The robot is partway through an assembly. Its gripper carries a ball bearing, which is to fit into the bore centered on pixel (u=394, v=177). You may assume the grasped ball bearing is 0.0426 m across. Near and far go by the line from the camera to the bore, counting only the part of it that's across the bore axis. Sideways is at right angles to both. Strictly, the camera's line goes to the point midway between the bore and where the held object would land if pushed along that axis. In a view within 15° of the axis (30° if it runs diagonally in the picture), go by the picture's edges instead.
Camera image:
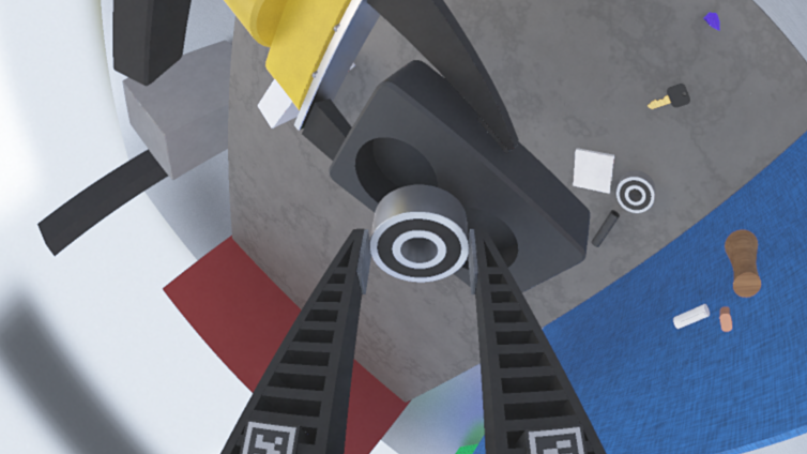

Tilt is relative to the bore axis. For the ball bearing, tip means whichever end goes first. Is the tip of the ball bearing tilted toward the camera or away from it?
away
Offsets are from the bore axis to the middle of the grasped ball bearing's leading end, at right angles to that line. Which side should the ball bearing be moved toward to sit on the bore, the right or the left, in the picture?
left
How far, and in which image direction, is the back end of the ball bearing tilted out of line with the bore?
17.9° to the right
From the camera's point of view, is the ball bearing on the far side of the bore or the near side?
The far side
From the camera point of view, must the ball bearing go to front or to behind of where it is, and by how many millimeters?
To front, 4.9 mm
